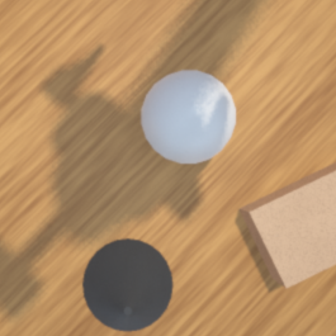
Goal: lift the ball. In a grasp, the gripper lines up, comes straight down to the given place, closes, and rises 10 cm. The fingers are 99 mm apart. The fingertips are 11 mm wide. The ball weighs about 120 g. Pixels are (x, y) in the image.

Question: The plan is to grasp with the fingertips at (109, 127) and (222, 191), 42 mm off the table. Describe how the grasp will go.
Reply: A finger catches its edge, and pushes it aside.
